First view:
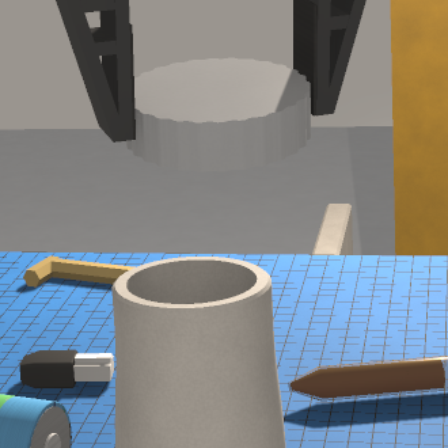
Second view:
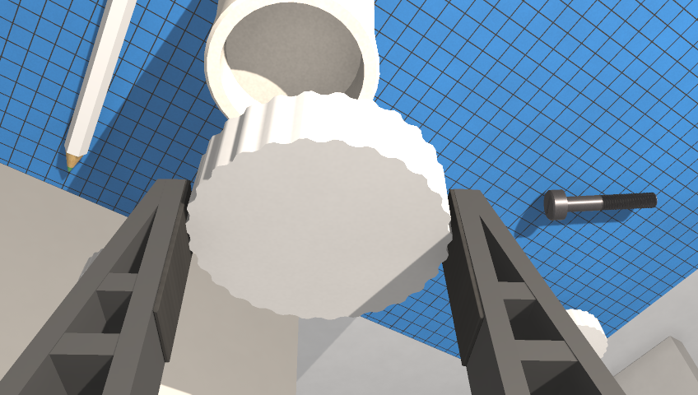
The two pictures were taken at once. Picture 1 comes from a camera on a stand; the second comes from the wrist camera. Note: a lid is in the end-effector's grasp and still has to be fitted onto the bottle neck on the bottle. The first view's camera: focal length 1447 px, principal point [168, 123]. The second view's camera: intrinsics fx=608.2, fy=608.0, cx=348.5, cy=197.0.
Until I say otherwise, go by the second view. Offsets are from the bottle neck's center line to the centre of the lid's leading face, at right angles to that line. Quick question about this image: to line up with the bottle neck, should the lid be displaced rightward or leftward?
It should be displaced leftward.
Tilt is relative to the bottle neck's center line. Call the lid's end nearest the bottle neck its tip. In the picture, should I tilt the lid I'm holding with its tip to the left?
Yes
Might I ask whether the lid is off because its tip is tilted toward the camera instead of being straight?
Yes
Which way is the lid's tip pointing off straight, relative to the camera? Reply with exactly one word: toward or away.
toward
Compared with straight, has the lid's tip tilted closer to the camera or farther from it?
Closer to the camera.
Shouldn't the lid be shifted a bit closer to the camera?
Yes
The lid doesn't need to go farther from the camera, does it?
No, it doesn't.
